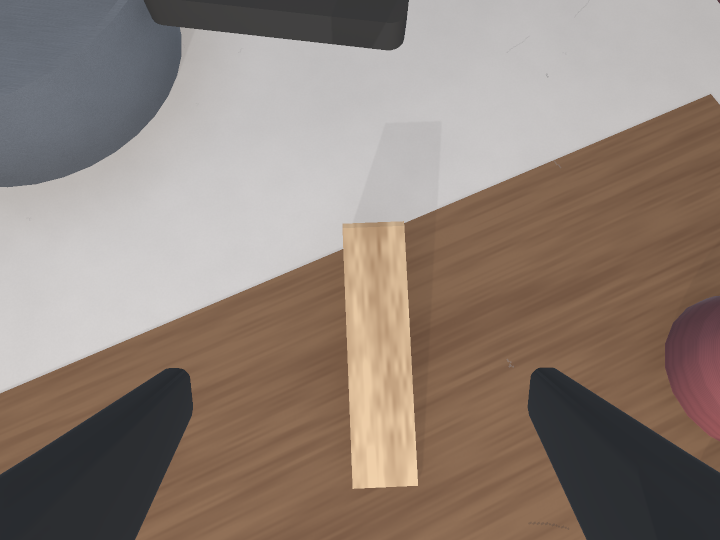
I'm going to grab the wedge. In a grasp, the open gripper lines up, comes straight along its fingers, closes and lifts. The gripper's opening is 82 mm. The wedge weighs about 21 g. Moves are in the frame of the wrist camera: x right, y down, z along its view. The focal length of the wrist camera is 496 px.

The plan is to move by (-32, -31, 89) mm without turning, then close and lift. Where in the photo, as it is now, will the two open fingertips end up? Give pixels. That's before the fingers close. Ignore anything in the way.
(187, 266) and (381, 266)

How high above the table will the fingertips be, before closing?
9 mm

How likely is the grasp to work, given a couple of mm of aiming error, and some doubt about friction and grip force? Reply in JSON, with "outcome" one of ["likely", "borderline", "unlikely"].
{"outcome": "unlikely"}
